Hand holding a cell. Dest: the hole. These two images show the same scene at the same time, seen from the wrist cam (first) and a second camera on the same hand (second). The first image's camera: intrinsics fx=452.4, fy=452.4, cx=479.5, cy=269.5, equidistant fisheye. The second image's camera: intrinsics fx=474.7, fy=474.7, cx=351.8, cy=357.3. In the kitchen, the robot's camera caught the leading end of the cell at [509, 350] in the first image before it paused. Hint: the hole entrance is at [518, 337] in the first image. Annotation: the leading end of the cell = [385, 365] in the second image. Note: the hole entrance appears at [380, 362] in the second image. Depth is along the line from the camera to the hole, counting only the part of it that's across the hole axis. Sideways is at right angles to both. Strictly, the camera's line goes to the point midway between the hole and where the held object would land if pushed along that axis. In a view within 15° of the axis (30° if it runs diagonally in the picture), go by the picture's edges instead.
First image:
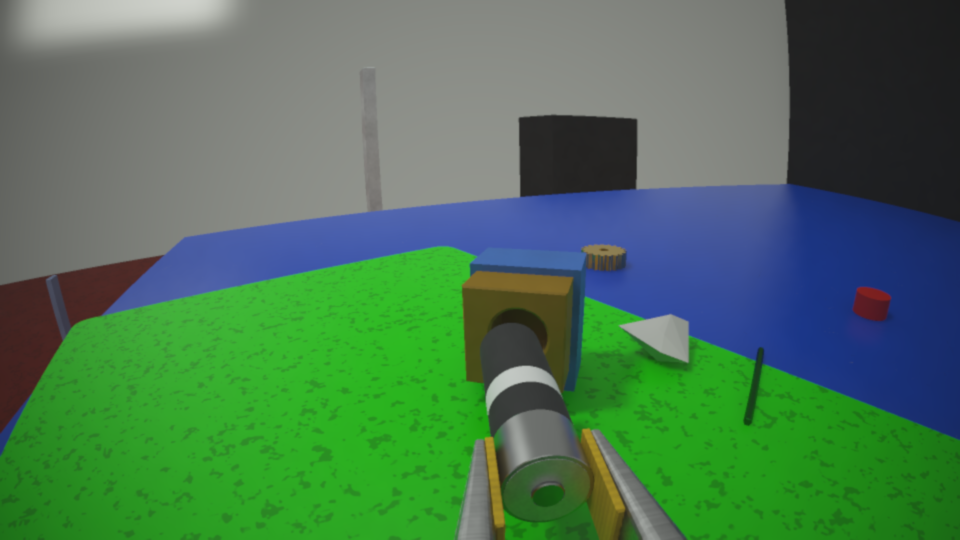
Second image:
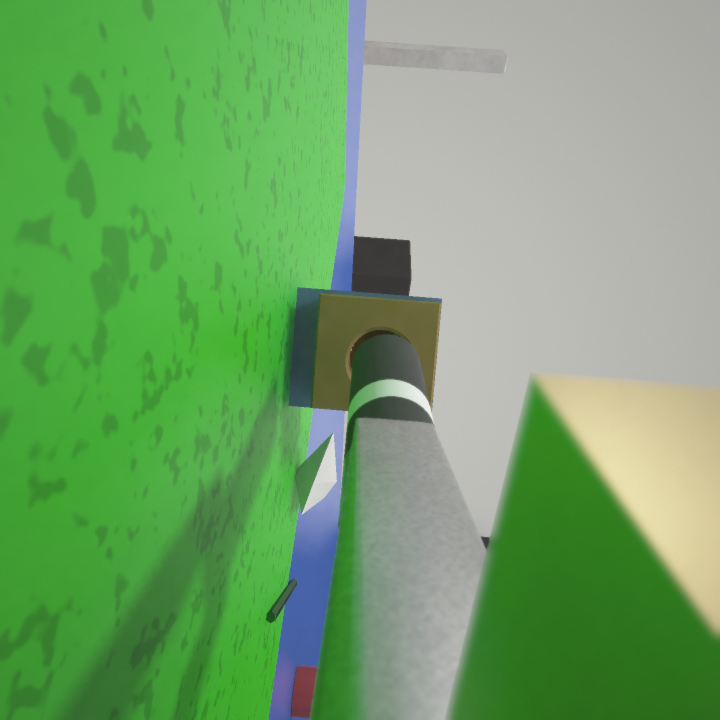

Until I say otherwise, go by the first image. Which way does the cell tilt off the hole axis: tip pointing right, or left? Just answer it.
Left
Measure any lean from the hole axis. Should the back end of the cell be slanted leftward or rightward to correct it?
It should be slanted leftward.
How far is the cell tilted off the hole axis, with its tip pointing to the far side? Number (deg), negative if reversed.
10
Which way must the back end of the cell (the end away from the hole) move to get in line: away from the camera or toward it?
Away from the camera
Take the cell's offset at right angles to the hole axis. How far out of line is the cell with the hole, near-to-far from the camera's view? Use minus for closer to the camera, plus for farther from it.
-1 mm
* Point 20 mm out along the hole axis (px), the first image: [504, 362]
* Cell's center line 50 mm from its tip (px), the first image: [533, 437]
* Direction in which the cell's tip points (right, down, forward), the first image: [-0.06, -0.28, 0.96]
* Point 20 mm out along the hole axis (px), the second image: [383, 366]
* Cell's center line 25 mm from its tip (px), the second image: [388, 404]
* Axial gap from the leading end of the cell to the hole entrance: 13 mm
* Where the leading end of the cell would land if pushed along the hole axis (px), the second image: [384, 362]
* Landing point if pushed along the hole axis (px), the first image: [518, 334]
